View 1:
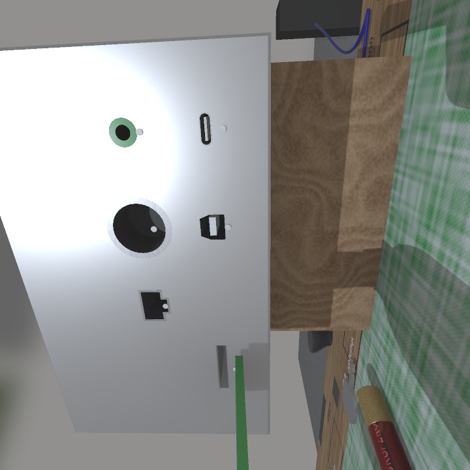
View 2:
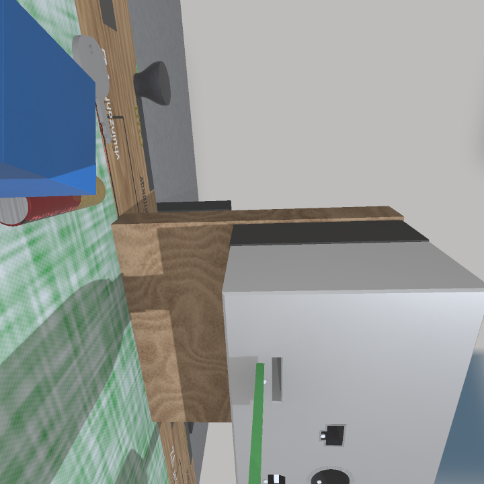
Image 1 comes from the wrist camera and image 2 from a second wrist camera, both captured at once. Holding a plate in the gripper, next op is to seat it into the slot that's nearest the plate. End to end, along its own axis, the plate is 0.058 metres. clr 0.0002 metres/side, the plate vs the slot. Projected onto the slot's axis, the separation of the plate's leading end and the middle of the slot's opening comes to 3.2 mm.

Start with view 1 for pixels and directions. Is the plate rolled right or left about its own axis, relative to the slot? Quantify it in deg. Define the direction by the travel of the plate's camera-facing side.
right, 2 deg
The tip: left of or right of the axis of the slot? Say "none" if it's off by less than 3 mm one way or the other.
right
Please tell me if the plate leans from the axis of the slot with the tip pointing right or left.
left
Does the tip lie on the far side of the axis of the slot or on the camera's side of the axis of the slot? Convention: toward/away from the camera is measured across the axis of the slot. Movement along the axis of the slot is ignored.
far side
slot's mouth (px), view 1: [223, 368]
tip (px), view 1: [239, 377]
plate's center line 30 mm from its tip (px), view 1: [241, 456]
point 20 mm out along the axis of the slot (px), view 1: [218, 414]
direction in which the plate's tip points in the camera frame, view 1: [-0.01, -0.36, 0.93]
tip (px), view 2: [259, 384]
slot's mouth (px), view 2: [276, 381]
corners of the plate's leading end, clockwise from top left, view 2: [256, 362], [264, 362], [263, 405], [255, 405]
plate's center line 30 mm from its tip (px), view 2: [255, 468]
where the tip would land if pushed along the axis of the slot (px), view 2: [259, 378]
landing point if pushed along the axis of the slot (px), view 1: [239, 371]
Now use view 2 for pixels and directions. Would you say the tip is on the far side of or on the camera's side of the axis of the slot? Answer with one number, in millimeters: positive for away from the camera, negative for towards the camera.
-1.6
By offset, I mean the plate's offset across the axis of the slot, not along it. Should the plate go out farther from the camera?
Yes
